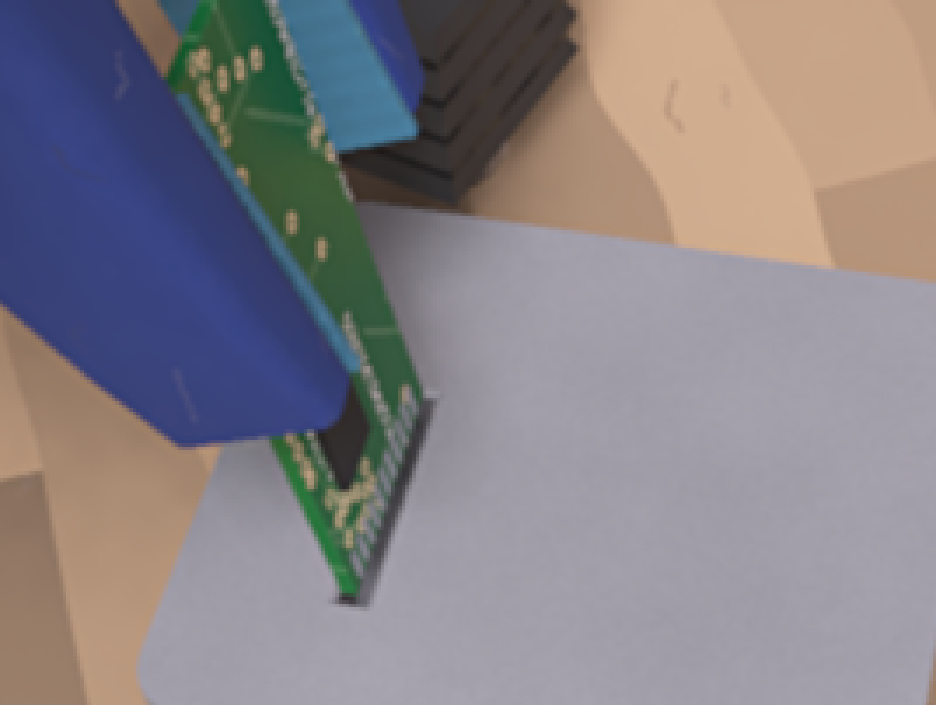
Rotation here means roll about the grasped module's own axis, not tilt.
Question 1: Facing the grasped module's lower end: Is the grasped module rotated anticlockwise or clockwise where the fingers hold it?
Anticlockwise
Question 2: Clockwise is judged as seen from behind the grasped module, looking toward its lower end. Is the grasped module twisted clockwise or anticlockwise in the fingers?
Clockwise
